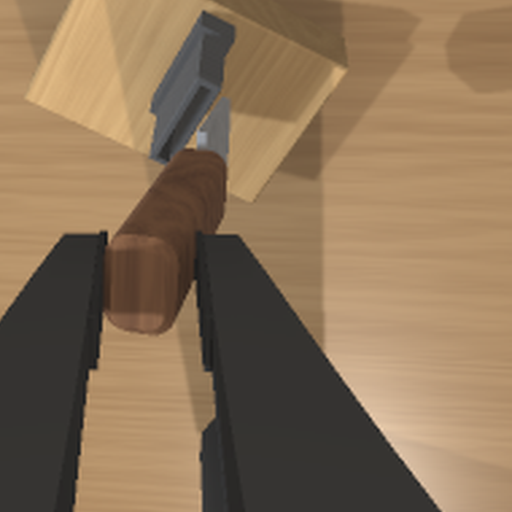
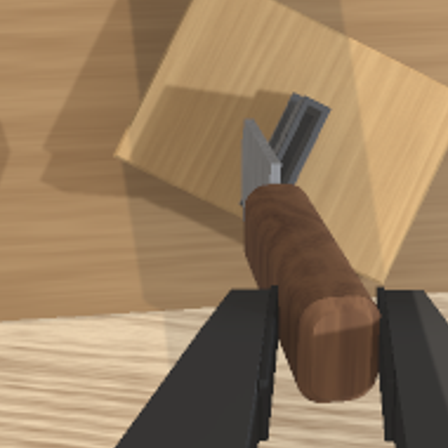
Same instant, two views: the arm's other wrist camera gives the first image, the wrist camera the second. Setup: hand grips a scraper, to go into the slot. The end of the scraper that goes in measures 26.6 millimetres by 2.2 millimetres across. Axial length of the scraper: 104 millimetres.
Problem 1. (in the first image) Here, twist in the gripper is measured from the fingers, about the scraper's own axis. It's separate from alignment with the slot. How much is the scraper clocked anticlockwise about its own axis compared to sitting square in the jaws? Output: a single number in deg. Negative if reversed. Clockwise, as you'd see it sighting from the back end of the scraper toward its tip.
-2

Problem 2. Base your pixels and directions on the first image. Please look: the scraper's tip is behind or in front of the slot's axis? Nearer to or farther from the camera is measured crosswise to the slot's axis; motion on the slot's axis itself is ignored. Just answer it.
in front

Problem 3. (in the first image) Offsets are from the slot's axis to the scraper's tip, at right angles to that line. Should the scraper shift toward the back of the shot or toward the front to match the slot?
Toward the back

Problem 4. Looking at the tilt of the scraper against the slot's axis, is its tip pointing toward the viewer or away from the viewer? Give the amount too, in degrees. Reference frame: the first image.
17 deg away

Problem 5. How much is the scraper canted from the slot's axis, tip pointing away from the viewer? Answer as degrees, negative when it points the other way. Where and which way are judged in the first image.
17

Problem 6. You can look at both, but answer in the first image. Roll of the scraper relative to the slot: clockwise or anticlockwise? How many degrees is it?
27 deg anticlockwise

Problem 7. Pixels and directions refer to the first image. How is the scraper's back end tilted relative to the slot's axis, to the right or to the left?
left

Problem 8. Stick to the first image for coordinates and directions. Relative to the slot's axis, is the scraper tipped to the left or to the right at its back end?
left
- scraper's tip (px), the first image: (227, 137)
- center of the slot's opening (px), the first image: (184, 124)
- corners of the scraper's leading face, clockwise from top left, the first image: (226, 122), (230, 122), (228, 151), (224, 151)
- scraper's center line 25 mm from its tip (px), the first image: (212, 162)
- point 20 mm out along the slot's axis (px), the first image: (178, 164)
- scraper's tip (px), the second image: (243, 161)
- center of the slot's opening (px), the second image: (291, 157)
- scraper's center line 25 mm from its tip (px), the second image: (259, 193)
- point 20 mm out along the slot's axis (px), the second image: (297, 156)
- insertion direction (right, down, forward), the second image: [-0.10, -0.01, 0.99]
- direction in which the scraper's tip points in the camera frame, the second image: [-0.23, -0.30, 0.92]
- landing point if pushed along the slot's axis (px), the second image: (242, 161)
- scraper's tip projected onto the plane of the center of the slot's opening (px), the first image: (228, 124)
